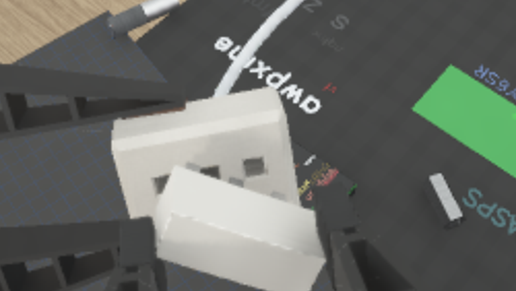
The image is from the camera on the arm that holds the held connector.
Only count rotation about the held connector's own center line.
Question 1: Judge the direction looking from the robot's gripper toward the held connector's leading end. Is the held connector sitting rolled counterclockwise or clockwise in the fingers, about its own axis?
Clockwise
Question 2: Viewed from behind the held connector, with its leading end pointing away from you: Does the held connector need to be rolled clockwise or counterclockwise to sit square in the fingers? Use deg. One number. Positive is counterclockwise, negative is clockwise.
31
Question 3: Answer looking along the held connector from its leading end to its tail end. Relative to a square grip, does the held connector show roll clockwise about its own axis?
No
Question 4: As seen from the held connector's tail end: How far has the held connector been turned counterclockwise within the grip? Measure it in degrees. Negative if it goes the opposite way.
-31
